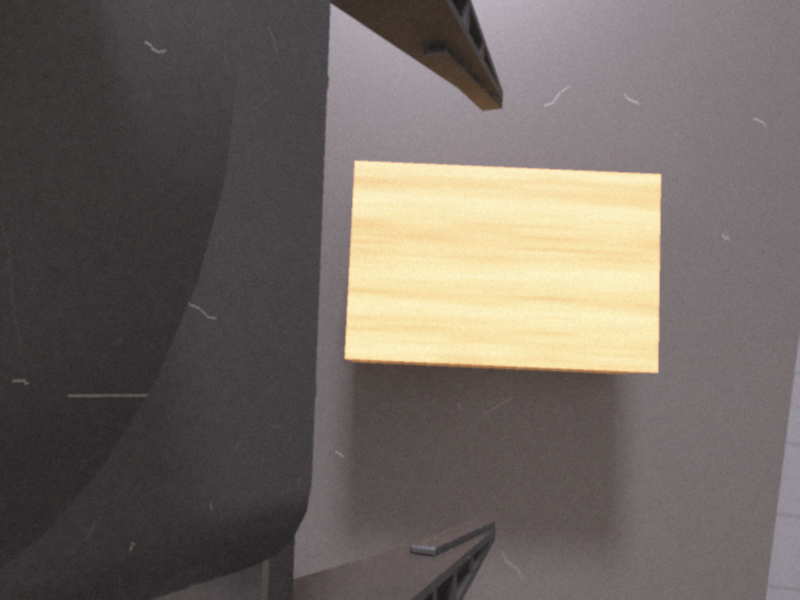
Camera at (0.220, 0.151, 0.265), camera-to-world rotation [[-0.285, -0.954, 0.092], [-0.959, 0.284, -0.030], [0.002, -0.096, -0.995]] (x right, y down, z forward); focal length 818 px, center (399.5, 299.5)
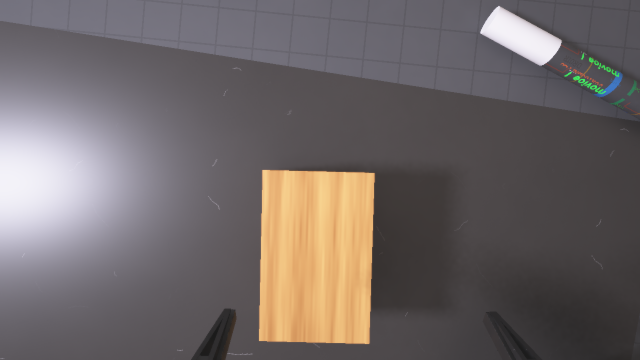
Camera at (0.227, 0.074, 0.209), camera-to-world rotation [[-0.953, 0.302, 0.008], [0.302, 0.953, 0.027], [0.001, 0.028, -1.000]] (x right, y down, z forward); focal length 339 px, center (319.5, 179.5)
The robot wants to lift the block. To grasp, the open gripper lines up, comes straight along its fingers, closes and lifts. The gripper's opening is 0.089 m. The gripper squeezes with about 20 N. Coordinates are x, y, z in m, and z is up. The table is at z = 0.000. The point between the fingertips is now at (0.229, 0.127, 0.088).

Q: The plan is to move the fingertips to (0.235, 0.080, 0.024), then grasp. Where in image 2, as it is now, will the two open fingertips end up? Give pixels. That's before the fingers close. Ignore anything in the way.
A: (227, 185) and (390, 187)

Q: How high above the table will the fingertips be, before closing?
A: 0.024 m

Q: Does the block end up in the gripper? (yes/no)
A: yes

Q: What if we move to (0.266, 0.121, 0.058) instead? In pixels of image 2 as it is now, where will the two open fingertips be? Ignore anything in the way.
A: (169, 296) and (367, 298)
